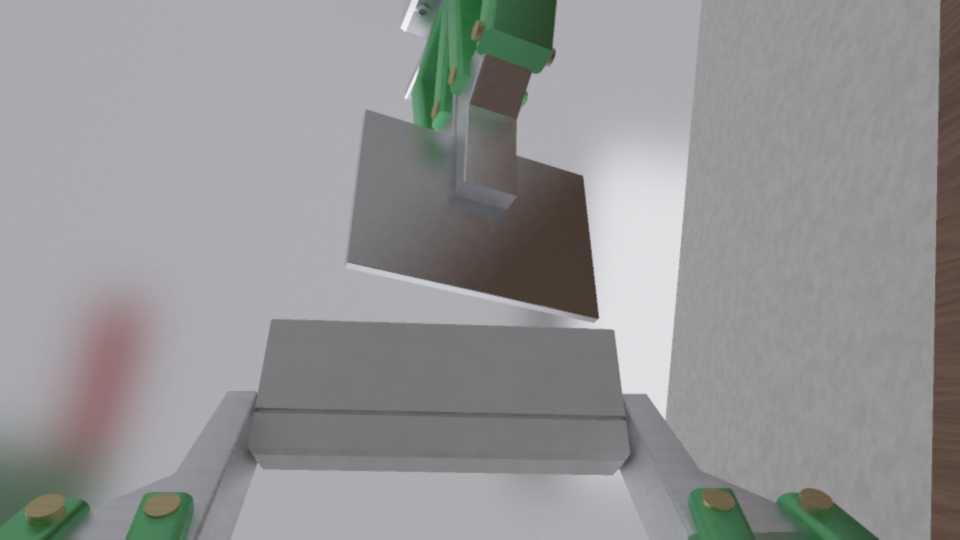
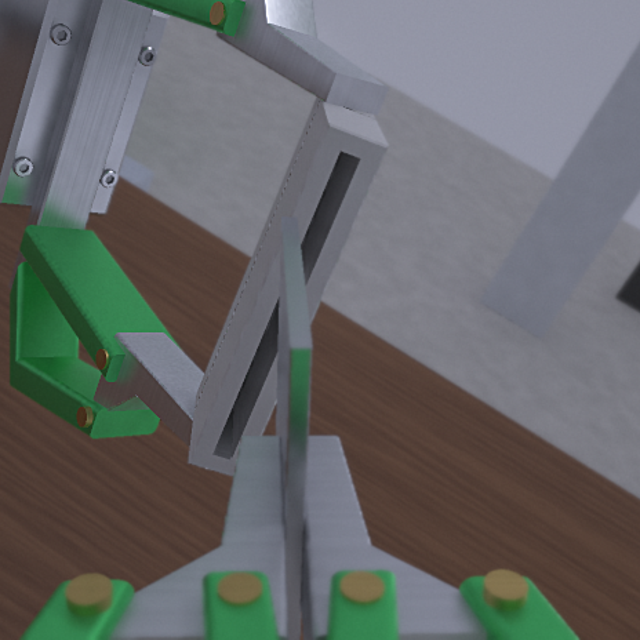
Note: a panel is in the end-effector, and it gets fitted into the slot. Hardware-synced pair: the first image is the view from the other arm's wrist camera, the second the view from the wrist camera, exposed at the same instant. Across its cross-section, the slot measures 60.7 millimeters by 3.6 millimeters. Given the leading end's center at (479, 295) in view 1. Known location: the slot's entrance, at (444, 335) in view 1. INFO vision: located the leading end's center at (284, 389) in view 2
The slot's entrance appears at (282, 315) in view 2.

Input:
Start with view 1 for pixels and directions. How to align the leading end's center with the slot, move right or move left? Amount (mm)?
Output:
left, 7.3 mm
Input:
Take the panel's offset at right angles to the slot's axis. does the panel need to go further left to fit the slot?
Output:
yes
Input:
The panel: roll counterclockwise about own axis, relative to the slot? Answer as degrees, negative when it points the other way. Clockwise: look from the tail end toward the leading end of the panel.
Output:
20
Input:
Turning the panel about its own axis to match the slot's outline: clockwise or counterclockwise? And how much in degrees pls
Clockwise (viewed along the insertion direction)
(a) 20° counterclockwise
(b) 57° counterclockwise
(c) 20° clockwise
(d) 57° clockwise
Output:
c
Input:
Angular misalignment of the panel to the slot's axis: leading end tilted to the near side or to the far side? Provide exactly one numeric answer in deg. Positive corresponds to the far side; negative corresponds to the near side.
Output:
0
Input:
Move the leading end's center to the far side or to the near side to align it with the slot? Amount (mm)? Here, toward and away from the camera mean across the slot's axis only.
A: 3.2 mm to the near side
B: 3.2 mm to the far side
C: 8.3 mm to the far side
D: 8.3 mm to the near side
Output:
A
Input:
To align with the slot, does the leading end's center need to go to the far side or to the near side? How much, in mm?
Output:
near side, 3.2 mm
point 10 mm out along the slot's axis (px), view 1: (445, 293)
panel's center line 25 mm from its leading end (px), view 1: (479, 204)
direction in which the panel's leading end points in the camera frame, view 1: [0.00, 0.84, -0.55]
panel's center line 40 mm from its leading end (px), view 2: (292, 548)
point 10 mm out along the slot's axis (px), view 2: (283, 341)
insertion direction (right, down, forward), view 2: [-0.07, -0.37, 0.92]
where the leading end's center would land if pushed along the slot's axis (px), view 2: (282, 356)
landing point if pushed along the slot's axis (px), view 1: (479, 342)
